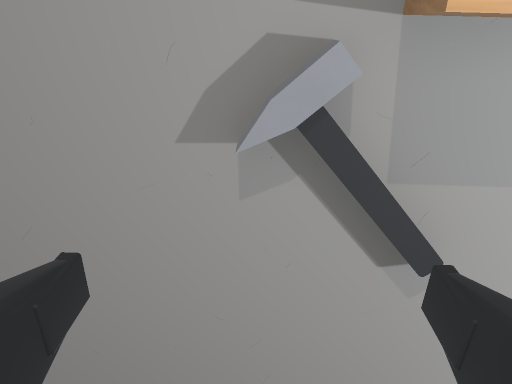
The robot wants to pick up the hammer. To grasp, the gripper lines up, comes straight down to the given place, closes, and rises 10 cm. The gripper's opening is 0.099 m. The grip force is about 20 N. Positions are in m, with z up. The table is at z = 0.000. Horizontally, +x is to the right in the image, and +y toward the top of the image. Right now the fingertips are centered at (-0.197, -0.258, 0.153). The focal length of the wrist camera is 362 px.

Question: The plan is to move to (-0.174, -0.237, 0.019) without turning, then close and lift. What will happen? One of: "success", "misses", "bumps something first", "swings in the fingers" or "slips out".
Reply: success
